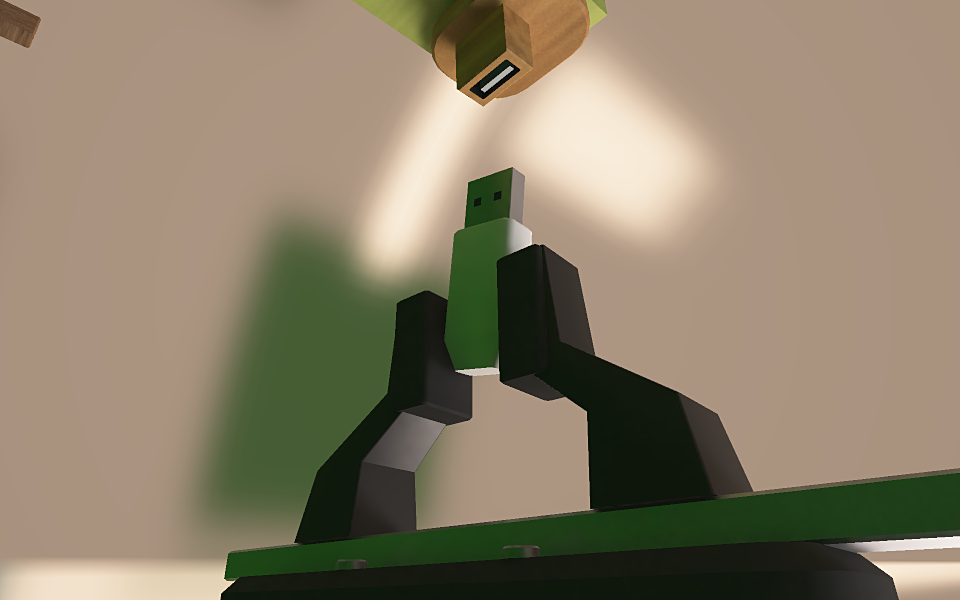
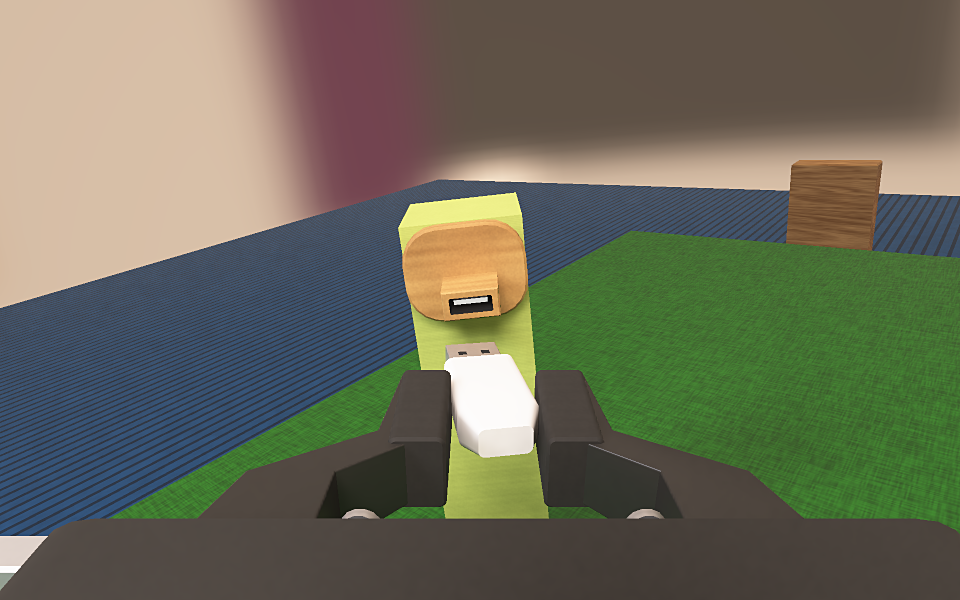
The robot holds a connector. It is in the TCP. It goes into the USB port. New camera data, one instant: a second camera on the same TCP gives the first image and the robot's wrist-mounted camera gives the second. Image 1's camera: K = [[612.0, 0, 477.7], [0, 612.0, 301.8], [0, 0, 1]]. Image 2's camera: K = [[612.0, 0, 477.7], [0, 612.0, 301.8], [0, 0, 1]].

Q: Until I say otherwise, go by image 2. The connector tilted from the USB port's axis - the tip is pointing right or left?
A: left
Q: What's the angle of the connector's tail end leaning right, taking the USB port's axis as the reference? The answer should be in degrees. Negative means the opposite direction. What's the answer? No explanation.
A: 10
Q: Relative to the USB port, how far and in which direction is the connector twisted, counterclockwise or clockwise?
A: It's twisted 6° clockwise.
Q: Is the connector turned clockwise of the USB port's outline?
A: Yes.
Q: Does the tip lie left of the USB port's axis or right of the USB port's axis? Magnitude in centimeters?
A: right, 0.03 cm
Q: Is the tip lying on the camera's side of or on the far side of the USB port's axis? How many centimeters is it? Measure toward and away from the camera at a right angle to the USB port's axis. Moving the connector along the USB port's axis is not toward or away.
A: far side, 0.12 cm
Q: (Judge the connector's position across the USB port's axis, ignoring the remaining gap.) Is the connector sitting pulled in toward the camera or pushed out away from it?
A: Pushed out away from the camera, 1.2 mm.
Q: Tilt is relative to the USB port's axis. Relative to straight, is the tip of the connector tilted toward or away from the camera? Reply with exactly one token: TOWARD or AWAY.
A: AWAY
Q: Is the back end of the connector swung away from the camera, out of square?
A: No
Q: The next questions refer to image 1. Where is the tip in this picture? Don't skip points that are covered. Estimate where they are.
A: (496, 178)
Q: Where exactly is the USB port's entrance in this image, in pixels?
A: (494, 80)
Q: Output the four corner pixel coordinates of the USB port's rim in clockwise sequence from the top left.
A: (468, 89), (506, 58), (521, 69), (483, 99)
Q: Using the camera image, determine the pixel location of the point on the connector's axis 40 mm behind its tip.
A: (482, 367)
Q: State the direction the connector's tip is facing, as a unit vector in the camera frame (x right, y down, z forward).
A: [0.07, -0.95, 0.29]
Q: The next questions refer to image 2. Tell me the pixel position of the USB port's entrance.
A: (470, 304)
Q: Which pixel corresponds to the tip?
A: (470, 351)
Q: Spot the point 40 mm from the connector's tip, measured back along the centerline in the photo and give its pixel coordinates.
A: (505, 439)
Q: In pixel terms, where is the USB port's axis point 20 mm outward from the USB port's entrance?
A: (469, 333)
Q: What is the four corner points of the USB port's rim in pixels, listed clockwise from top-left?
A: (448, 299), (491, 294), (493, 310), (450, 315)
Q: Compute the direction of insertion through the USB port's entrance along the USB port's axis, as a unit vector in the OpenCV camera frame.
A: [0.00, -0.36, 0.93]
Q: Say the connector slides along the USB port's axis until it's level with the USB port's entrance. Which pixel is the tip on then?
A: (471, 308)
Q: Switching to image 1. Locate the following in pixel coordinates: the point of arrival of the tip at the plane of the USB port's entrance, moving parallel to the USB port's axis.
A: (490, 77)
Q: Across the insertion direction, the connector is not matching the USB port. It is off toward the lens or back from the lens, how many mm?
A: Toward the lens, 0.8 mm.
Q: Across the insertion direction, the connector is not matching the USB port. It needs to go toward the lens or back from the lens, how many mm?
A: Back from the lens, 0.8 mm.
